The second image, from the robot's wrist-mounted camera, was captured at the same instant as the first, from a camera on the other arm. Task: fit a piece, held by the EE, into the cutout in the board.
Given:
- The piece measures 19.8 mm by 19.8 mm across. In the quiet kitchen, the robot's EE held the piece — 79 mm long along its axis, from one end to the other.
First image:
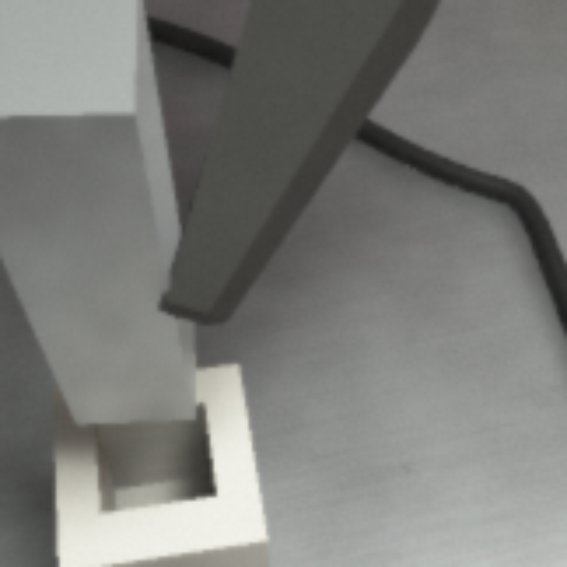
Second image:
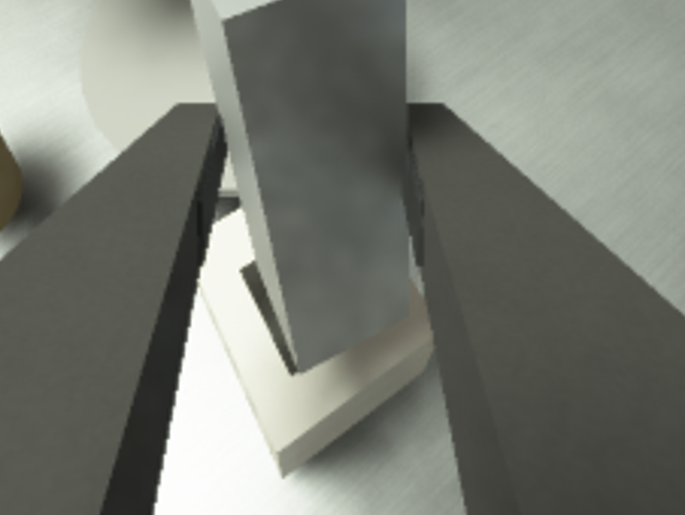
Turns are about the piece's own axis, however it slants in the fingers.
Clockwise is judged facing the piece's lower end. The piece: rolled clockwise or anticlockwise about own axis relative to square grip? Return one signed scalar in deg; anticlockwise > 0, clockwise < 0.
-24.1

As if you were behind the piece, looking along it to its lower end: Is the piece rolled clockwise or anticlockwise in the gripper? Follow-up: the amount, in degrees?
anticlockwise, 24.1°
